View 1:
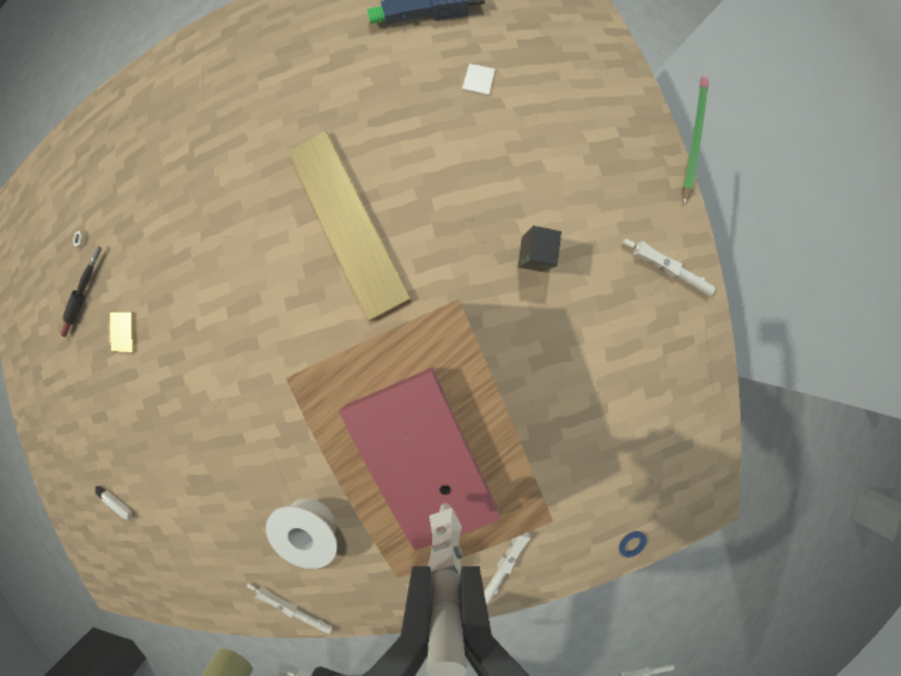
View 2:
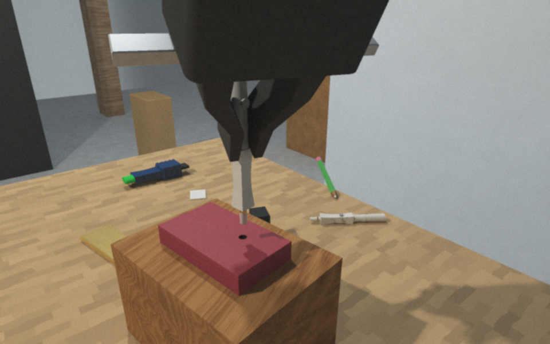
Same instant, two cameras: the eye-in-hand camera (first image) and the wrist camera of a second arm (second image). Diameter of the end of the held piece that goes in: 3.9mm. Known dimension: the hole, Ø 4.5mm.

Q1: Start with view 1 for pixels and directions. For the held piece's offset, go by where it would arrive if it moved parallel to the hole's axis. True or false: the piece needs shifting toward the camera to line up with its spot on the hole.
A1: True
